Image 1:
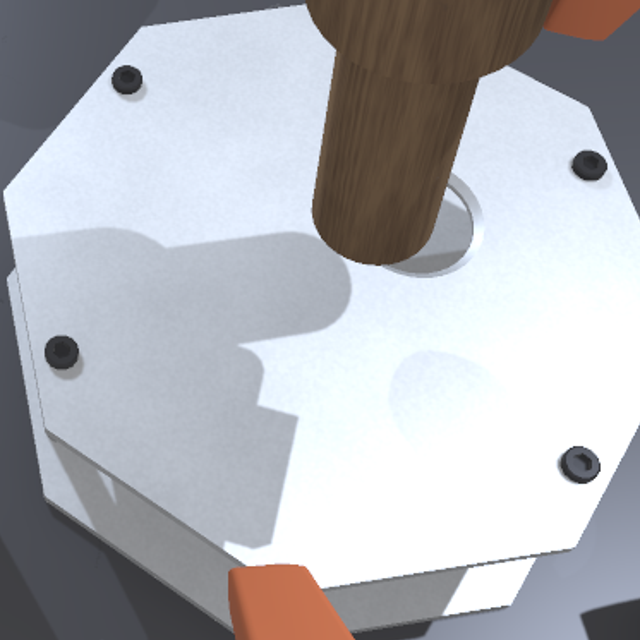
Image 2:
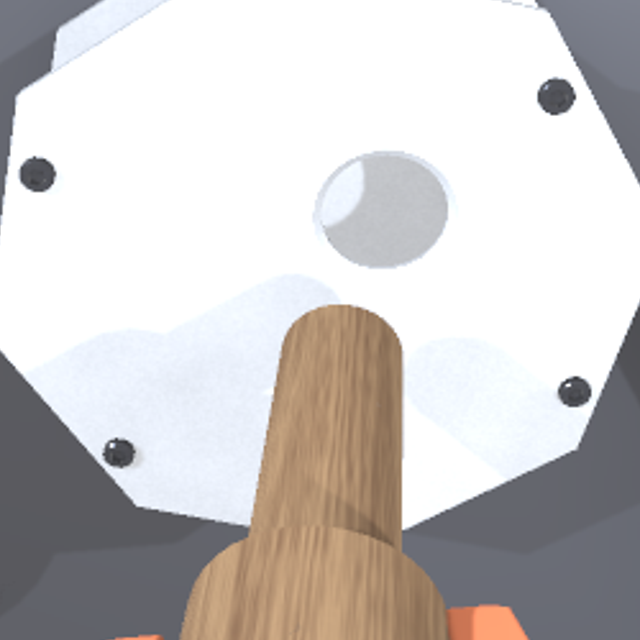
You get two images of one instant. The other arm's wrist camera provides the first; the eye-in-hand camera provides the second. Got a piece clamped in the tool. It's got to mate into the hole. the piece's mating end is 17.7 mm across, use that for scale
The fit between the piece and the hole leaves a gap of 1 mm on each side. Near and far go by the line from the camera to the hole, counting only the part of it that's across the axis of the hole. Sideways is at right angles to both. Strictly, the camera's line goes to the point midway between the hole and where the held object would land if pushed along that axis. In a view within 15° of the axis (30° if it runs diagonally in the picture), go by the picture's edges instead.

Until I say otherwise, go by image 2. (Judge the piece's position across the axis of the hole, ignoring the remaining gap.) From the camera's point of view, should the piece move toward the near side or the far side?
Toward the near side.

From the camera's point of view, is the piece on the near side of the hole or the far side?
The far side.

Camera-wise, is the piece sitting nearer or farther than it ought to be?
farther

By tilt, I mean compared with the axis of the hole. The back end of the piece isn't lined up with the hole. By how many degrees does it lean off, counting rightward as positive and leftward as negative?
-5°

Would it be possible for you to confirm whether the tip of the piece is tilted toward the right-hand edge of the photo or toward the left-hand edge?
It is tilted toward the right-hand edge.

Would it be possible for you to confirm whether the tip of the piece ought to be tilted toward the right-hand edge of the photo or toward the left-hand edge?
It ought to be tilted toward the left-hand edge.

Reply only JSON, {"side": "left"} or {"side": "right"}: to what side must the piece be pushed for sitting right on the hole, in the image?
{"side": "right"}

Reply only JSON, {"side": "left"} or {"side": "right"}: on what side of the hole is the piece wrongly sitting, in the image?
{"side": "left"}

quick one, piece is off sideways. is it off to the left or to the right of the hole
to the left
